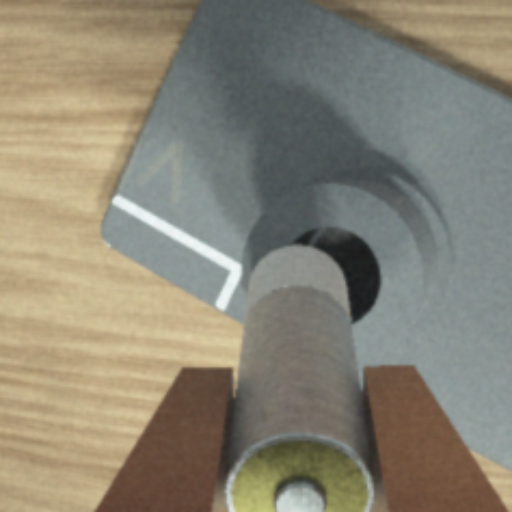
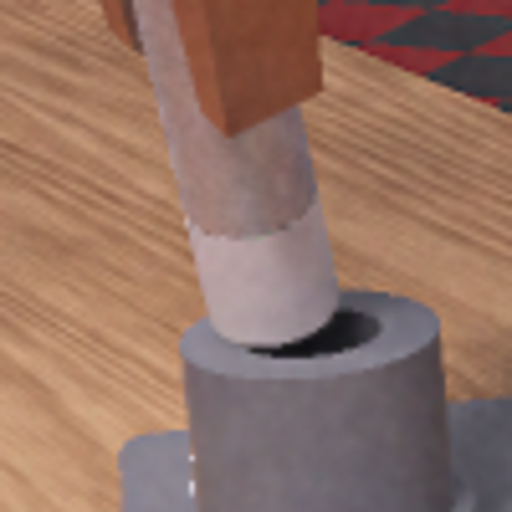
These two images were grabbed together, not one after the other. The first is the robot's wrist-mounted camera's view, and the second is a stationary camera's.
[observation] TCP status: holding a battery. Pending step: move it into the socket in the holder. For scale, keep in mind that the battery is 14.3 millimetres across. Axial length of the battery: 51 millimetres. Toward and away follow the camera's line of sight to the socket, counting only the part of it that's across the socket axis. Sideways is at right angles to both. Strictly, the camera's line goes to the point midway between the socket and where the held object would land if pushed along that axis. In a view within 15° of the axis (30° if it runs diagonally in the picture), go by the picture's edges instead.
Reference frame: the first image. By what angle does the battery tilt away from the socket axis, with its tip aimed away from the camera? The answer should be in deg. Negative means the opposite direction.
5.7
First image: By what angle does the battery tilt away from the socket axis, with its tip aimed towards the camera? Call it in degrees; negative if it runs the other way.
-5.7
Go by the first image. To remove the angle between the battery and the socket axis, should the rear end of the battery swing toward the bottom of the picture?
No
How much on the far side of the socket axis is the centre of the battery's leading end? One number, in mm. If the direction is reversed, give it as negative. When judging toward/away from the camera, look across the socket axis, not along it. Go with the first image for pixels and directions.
5
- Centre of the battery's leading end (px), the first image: [297, 290]
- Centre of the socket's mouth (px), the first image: [329, 278]
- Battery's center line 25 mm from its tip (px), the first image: [298, 372]
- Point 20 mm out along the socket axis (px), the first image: [293, 300]
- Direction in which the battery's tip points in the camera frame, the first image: [-0.04, -0.31, 0.95]
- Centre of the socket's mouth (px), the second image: [309, 333]
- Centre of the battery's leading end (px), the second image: [274, 305]
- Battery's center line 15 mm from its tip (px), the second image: [249, 196]
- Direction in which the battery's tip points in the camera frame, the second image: [0.18, 0.78, 0.60]
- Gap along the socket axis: 2 mm
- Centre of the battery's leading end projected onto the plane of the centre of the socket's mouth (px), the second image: [276, 326]
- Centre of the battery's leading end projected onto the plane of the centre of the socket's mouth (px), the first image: [301, 287]
